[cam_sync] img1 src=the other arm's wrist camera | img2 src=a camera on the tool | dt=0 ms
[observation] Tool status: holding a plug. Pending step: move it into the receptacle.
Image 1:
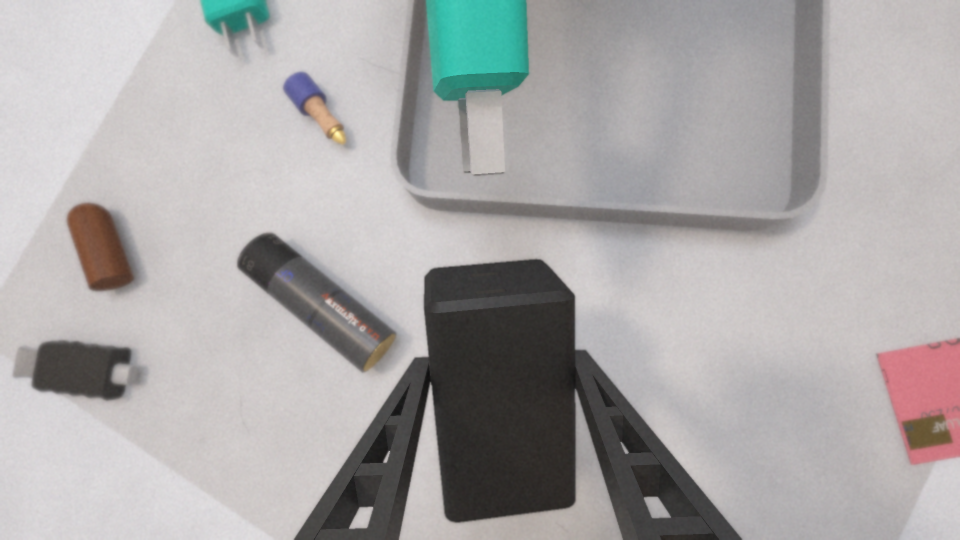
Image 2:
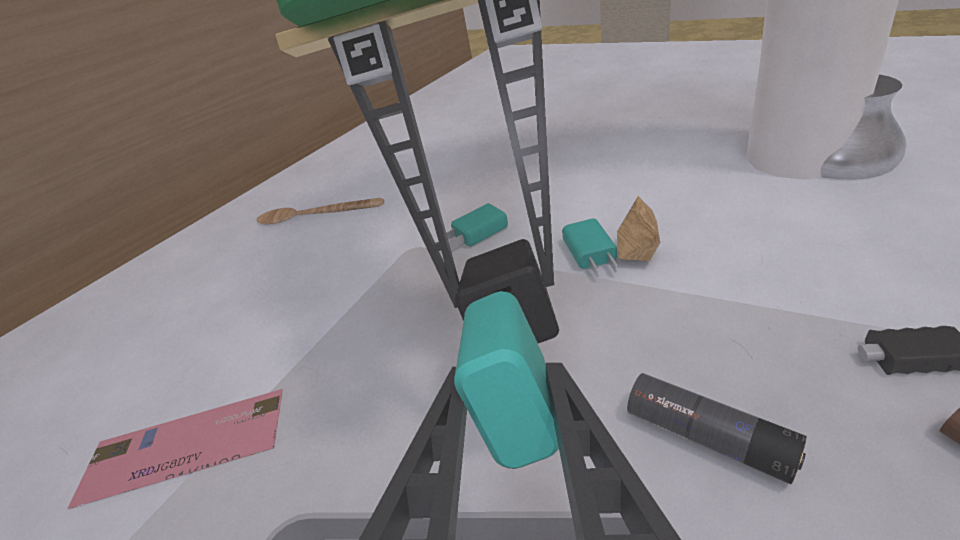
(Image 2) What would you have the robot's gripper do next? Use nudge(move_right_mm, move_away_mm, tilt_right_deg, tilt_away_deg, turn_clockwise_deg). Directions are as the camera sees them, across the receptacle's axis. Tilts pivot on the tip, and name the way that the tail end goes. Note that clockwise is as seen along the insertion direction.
nudge(1.6, 5.2, -1, -2, 3)

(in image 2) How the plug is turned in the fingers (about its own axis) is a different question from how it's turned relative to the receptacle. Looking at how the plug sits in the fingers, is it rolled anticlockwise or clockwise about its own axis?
Anticlockwise
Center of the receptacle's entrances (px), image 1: (487, 282)
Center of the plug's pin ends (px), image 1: (482, 173)
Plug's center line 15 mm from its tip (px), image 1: (477, 94)
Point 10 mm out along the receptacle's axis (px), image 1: (484, 239)
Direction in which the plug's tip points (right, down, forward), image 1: [0.06, 0.97, 0.25]
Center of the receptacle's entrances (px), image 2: (508, 307)
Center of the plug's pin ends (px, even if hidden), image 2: (504, 317)
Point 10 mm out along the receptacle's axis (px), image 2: (509, 316)
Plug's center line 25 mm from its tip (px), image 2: (505, 353)
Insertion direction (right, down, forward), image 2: [0.04, -0.25, 0.97]
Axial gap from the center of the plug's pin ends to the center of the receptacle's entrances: 25 mm
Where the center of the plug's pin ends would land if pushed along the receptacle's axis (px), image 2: (503, 293)
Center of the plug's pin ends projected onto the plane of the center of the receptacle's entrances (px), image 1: (489, 290)
